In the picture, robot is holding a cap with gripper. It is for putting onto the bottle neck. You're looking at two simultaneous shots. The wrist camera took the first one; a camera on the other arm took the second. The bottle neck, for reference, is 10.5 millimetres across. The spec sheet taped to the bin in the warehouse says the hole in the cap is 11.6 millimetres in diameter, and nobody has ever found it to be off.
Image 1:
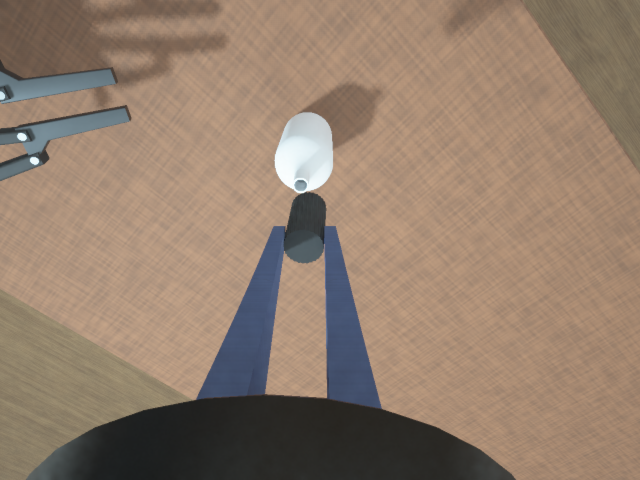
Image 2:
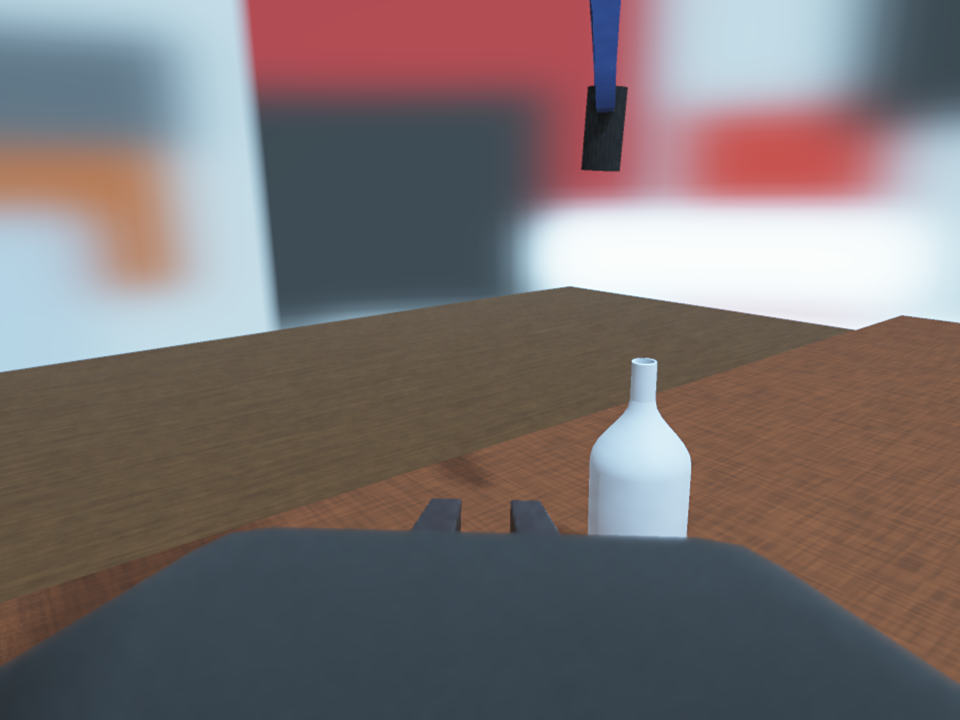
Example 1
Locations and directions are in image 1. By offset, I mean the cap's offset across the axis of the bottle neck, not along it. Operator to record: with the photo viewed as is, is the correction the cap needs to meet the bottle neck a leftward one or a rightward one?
Leftward
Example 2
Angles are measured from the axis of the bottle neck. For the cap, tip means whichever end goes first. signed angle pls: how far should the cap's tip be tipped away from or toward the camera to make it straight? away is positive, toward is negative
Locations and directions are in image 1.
+4°
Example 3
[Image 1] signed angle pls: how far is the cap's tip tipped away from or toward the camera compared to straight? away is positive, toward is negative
-4°
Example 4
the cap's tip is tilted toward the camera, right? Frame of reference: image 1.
yes
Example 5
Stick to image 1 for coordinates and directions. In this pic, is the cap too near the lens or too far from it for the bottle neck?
Too near
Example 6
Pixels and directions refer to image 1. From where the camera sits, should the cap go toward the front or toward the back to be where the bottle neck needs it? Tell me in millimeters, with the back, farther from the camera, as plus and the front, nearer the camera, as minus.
+22 mm
